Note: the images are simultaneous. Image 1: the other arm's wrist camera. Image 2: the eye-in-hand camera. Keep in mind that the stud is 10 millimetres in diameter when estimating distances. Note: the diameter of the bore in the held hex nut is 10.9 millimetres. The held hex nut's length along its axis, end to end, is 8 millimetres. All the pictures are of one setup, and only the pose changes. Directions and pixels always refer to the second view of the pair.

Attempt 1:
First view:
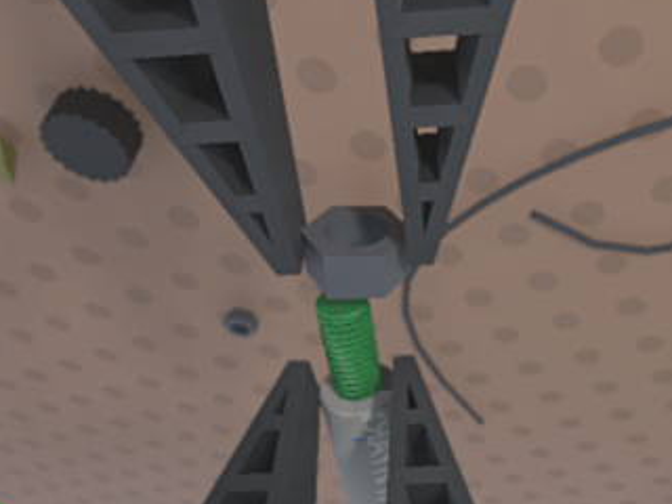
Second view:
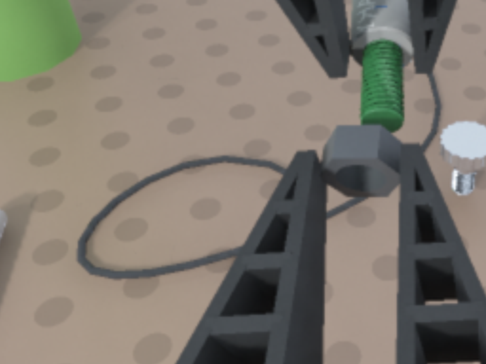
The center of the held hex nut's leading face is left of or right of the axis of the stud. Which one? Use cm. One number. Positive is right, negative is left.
-0.36

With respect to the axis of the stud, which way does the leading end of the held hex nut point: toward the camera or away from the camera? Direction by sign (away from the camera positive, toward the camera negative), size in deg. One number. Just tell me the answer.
-1
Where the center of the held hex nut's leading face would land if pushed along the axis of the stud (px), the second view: (365, 127)

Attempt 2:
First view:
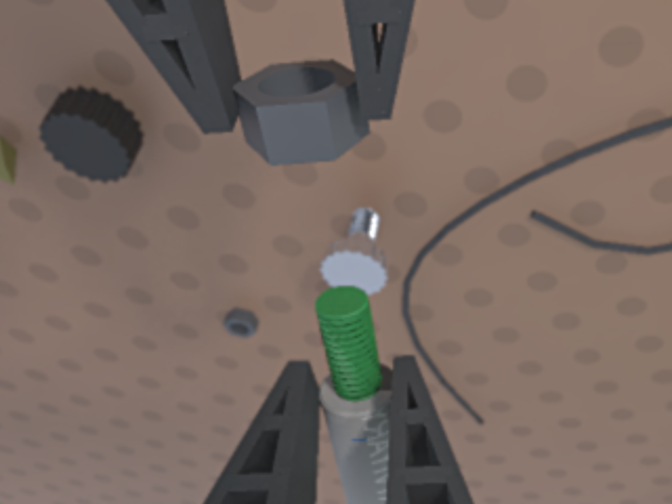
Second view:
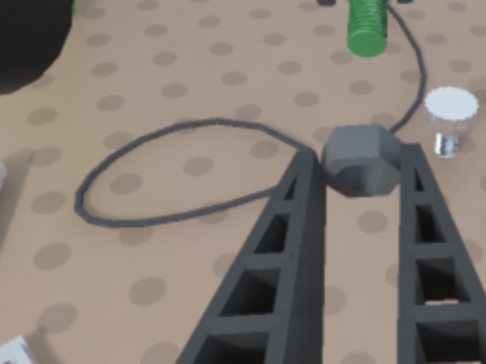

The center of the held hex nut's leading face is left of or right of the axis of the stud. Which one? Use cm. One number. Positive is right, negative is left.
0.00

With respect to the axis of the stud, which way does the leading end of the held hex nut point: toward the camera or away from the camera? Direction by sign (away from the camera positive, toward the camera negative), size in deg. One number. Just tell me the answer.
0
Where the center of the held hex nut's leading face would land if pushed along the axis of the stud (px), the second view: (366, 45)

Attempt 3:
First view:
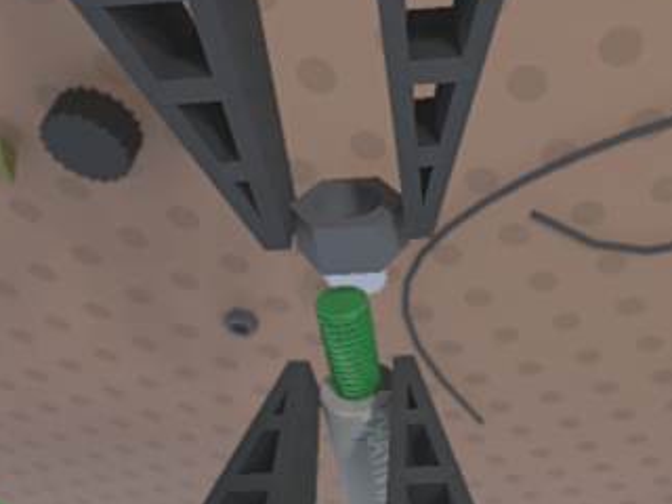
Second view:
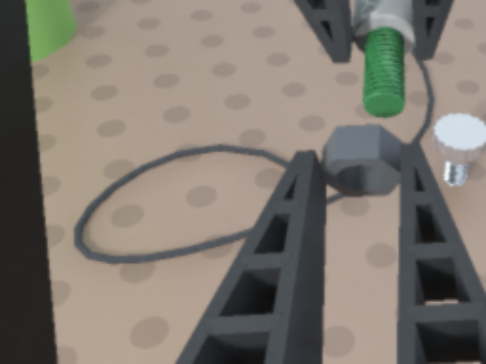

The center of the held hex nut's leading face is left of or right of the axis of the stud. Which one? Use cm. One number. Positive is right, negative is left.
-0.43

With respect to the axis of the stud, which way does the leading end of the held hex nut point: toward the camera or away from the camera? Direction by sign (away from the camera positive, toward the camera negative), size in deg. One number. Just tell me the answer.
-1
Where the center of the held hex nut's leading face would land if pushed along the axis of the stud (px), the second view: (365, 103)

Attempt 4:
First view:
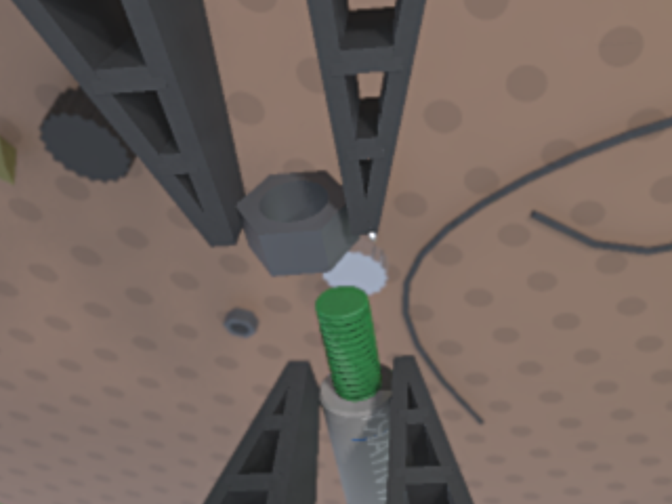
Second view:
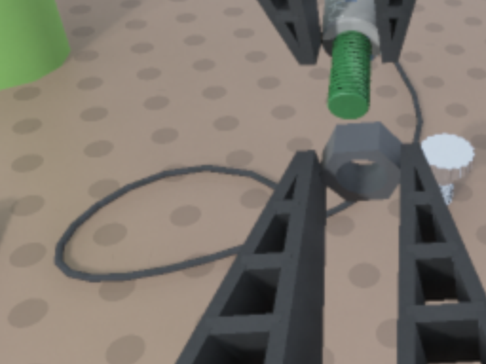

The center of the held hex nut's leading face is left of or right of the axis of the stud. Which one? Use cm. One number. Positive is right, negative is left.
0.40

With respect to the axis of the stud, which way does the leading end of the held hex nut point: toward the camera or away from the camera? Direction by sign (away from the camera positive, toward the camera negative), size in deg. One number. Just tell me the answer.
6
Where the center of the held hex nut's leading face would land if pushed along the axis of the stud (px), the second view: (365, 106)

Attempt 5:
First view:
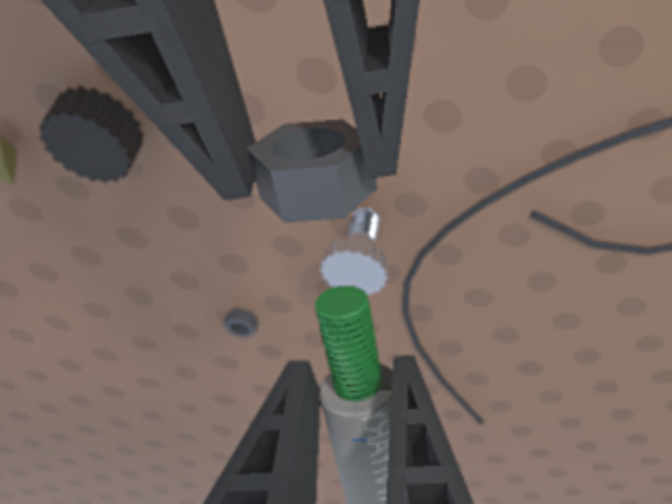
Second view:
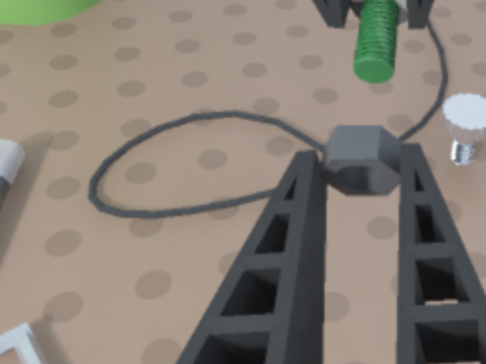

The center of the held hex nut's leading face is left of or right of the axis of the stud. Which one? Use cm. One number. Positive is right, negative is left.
0.00

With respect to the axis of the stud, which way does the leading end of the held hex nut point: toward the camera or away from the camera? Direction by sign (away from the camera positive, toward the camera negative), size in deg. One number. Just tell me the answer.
0
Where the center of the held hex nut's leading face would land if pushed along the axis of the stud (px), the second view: (373, 71)

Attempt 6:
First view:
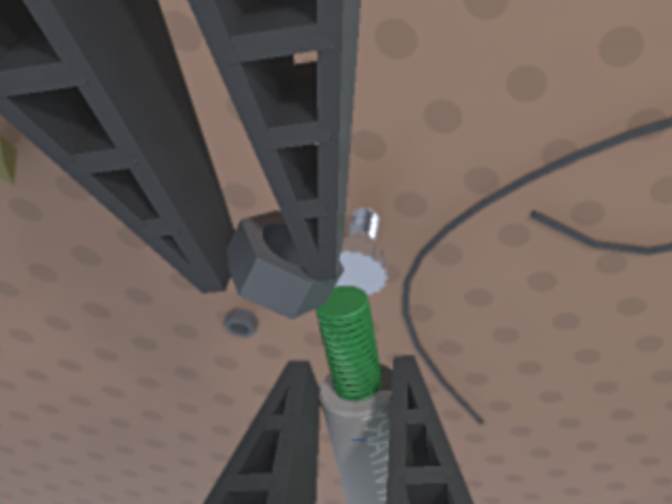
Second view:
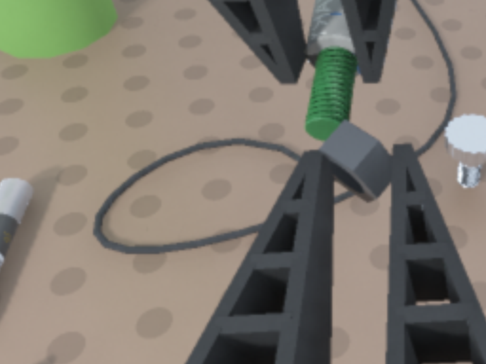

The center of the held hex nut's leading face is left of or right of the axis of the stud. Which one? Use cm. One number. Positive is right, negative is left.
0.99

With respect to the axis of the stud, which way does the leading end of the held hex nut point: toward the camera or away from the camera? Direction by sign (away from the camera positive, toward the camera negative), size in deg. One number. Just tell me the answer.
-14
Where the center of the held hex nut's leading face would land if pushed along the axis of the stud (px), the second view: (371, 128)
